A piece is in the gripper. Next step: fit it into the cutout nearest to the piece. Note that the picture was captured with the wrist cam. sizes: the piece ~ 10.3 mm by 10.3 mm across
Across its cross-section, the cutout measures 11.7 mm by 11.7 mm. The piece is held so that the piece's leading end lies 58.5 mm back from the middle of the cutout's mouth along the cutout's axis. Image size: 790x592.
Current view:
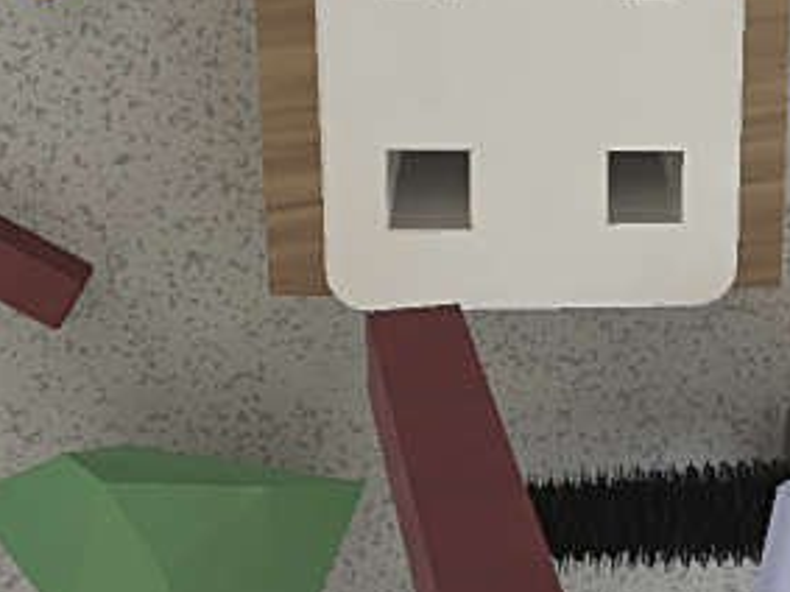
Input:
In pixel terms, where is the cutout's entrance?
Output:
[428, 190]

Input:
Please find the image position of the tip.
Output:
[412, 345]

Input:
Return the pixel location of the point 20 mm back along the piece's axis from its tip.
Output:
[440, 441]

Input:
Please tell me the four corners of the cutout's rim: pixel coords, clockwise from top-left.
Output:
[385, 150], [469, 149], [471, 229], [388, 230]

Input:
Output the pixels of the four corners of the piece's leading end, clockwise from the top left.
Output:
[371, 313], [452, 306], [452, 377], [373, 384]

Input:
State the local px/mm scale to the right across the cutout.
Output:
7.1

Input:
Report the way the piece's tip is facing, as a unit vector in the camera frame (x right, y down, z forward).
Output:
[-0.22, -0.39, 0.89]

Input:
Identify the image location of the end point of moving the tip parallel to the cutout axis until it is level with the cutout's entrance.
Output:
[428, 191]

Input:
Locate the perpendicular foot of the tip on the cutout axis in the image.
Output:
[412, 343]

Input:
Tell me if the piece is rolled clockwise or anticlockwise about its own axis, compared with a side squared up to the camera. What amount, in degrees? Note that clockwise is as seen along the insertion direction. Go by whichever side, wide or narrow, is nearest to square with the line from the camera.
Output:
13° clockwise

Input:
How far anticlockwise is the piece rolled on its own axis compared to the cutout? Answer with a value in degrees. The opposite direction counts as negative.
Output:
0

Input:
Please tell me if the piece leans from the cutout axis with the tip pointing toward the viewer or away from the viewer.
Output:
Toward

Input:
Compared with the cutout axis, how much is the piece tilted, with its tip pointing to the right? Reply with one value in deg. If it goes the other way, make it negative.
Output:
-11
